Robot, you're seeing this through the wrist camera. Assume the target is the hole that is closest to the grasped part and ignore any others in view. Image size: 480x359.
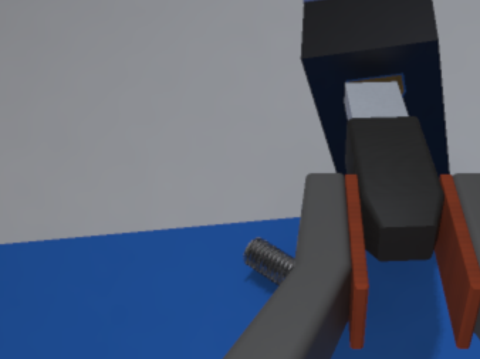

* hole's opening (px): (377, 91)
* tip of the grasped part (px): (369, 97)
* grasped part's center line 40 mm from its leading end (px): (399, 214)
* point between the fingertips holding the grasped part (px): (394, 204)
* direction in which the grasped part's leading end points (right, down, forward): [-0.05, -0.56, 0.83]
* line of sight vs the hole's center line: 46.8°

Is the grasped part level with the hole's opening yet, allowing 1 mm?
no
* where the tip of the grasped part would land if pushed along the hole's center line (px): (369, 80)
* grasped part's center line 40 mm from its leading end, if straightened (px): (376, 247)

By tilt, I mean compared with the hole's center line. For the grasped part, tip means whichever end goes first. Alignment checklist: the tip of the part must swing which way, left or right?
right

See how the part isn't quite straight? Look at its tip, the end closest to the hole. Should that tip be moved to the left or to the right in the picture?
Right

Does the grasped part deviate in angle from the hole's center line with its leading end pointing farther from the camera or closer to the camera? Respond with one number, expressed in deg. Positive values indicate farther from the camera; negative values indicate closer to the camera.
14.0

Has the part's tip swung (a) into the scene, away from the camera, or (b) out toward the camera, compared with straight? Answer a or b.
a

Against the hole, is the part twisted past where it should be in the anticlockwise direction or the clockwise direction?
clockwise

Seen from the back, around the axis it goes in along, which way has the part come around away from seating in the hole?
Clockwise

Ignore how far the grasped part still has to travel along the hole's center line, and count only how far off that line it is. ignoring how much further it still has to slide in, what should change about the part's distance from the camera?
make it farther
